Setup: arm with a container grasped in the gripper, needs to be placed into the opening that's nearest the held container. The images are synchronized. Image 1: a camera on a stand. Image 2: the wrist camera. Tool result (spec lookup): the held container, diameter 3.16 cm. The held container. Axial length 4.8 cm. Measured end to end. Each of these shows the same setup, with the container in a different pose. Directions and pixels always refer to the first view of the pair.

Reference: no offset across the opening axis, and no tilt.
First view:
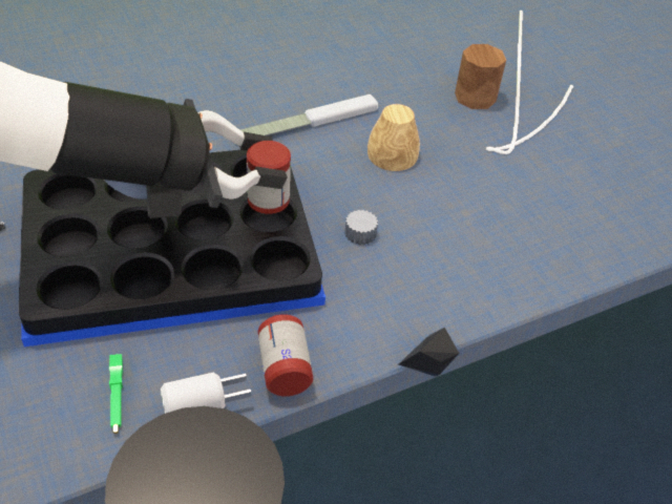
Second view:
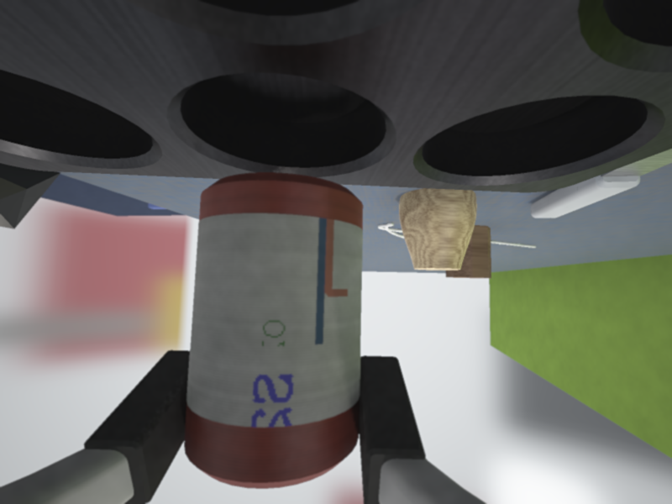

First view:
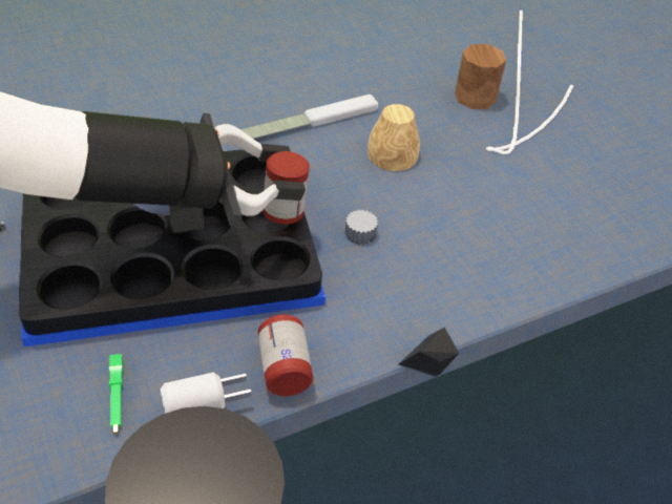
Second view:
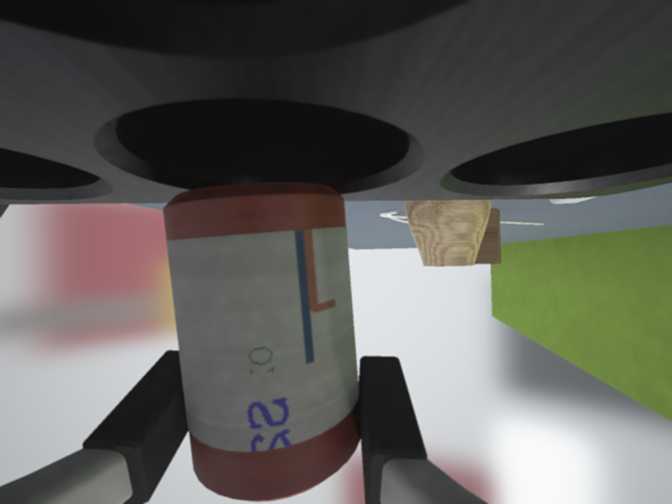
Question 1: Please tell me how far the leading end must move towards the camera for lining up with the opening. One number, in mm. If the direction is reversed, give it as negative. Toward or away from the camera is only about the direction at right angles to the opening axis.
-2.4
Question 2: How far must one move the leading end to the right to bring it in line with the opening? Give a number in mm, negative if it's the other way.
-10.9
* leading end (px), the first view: [282, 212]
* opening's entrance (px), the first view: [268, 211]
